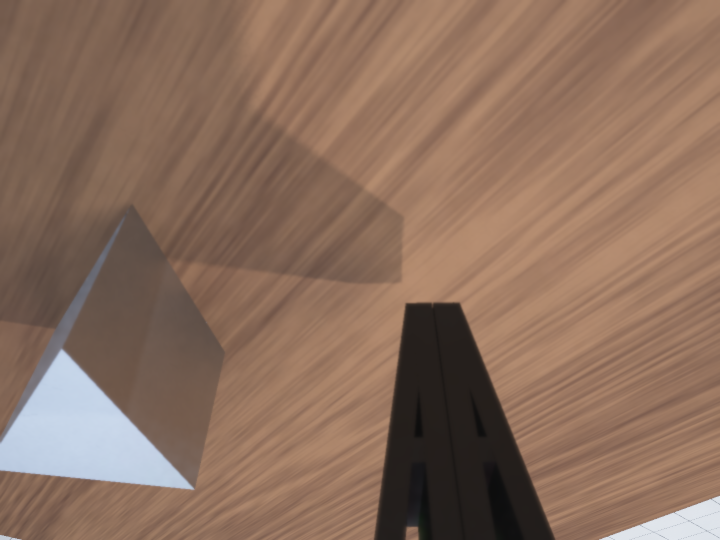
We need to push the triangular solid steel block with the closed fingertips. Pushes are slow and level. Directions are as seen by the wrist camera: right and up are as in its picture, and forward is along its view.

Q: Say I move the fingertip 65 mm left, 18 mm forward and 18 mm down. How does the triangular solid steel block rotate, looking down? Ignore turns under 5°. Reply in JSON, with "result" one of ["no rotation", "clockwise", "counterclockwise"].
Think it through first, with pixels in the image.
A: The push goes from (429, 334) to (105, 410).
In the image, it goes mostly left.
The center of mass is at (114, 365). Projected to the push's height, it's at (112, 370).
The push's line passes below the center of mass.
Pushing left, below the center of mass, turns it clockwise.
Answer: {"result": "clockwise"}

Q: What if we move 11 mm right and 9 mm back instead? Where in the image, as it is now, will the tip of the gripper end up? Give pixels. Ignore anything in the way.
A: (505, 341)

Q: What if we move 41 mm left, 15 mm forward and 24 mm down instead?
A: (219, 445)

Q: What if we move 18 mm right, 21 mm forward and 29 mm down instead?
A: (503, 459)

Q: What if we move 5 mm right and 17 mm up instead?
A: (457, 241)

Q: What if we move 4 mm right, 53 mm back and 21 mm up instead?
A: (557, 159)
